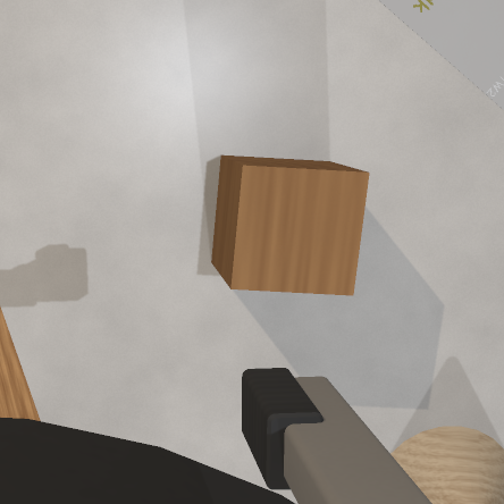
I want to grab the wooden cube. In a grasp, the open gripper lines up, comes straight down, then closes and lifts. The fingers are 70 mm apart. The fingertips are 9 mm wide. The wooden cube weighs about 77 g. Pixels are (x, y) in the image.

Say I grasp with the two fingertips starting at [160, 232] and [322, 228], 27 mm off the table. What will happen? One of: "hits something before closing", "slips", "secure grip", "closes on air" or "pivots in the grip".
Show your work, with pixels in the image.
Way in: a finger hits the wooden cube at [341, 225].
Answer: hits something before closing
